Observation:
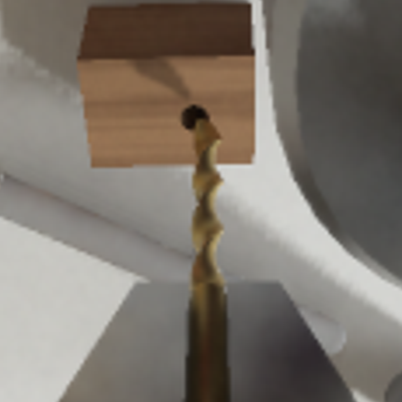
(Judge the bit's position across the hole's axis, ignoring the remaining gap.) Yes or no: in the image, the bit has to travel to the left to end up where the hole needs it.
Yes
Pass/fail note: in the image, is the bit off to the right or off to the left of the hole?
Off to the right
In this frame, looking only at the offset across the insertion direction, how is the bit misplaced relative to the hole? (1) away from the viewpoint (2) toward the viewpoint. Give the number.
2
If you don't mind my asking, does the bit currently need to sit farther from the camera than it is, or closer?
farther
